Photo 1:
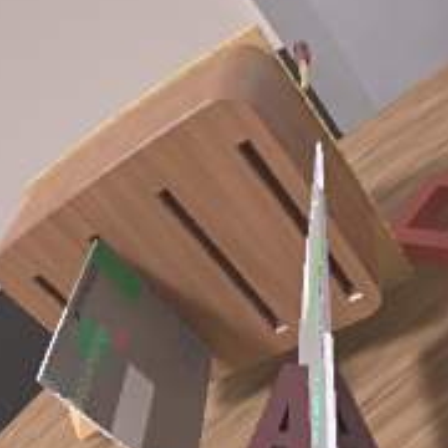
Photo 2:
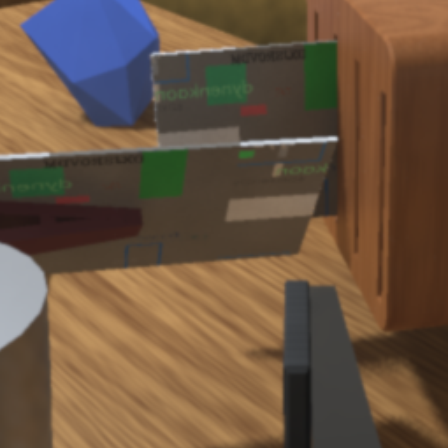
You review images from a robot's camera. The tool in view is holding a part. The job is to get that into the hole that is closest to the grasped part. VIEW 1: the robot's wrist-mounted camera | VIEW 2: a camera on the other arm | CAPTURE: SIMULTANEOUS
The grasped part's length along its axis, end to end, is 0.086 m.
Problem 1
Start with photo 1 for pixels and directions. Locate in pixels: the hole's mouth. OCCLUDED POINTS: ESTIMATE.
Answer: x=304, y=226
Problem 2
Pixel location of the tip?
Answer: x=308, y=249
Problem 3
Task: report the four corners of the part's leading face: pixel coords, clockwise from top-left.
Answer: x=316, y=148, x=320, y=149, x=302, y=333, x=299, y=333
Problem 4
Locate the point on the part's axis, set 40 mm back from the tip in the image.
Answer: x=309, y=366
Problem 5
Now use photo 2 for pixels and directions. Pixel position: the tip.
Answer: x=316, y=201
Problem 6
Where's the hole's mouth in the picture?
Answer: x=381, y=201
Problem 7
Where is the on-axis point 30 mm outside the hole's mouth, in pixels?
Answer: x=263, y=213
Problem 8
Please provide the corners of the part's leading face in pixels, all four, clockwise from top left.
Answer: x=336, y=140, x=337, y=143, x=299, y=252, x=298, y=249
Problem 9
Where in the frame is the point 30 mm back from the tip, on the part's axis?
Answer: x=194, y=209
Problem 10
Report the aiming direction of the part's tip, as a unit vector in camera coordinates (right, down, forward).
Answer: [0.97, -0.08, 0.22]
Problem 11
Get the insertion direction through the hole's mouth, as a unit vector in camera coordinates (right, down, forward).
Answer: [0.98, -0.11, 0.17]
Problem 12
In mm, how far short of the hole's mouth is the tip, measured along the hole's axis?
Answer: 17 mm
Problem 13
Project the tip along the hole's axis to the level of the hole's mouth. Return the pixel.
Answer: x=385, y=194
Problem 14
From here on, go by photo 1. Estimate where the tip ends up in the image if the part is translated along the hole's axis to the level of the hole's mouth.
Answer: x=308, y=210
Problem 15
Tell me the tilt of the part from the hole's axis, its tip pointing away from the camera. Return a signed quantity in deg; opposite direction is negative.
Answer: 3.7
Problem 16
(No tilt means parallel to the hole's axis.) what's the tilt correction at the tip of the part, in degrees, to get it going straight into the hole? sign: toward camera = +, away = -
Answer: +3.7°
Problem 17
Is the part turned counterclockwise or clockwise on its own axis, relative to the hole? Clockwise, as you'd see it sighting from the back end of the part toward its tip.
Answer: clockwise
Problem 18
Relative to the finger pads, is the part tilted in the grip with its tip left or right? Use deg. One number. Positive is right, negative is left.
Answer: -0.1
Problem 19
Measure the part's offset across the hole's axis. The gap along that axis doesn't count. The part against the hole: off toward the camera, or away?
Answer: toward the camera
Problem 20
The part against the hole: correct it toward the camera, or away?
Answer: away
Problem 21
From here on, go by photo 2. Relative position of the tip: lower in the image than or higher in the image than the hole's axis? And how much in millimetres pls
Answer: higher, 2 mm
